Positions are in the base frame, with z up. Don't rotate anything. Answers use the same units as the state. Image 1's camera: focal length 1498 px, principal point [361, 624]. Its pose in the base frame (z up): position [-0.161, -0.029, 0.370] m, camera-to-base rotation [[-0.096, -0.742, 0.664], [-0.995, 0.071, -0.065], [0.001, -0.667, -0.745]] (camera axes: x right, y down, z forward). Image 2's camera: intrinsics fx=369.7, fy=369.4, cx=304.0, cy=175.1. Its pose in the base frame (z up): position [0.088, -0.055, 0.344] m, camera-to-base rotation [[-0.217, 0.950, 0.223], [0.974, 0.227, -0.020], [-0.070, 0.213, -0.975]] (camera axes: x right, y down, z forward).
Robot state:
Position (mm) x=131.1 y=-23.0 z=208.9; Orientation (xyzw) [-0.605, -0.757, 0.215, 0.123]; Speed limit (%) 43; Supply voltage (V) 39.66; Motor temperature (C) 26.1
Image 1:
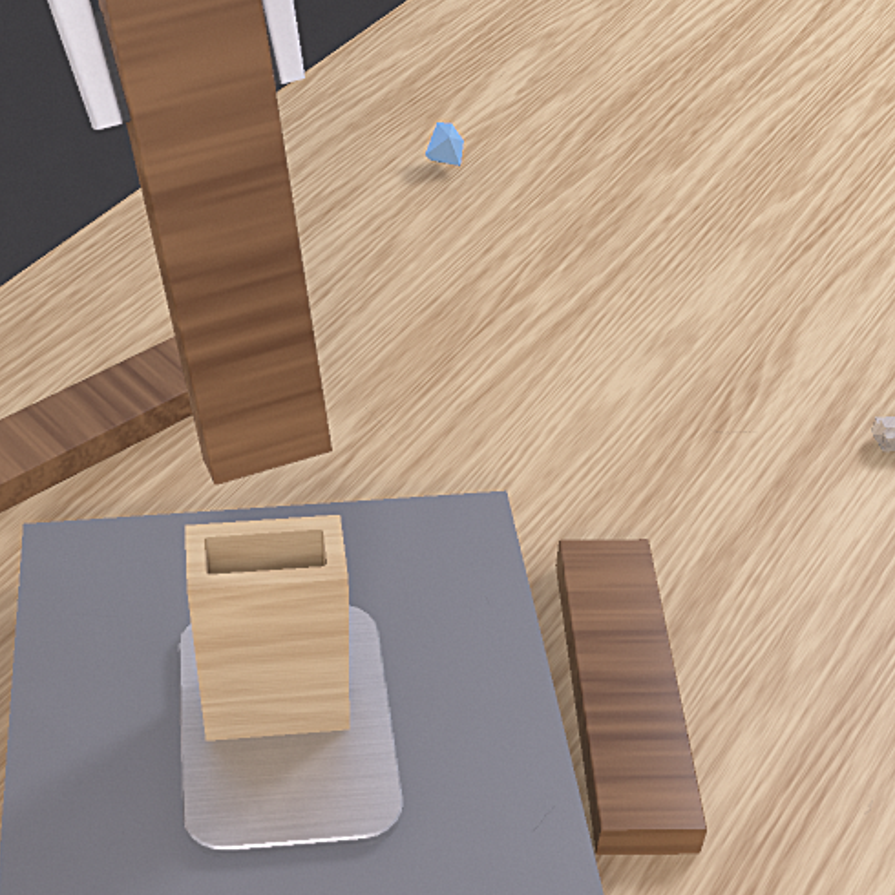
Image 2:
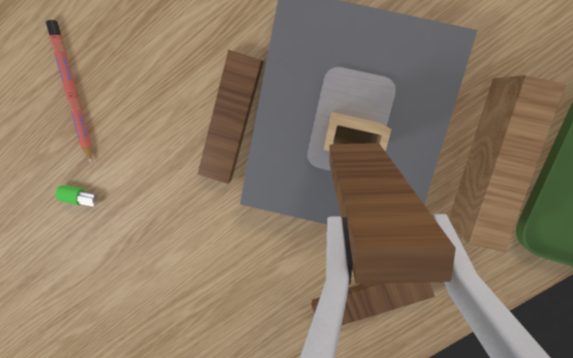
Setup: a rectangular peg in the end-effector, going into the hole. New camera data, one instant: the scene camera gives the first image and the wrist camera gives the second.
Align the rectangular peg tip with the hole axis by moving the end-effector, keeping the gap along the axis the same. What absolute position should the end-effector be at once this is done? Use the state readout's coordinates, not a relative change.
x=125.0 y=-20.9 z=208.9
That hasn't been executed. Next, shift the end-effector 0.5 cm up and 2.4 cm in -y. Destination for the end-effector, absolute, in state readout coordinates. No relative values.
x=131.1 y=-47.0 z=213.9
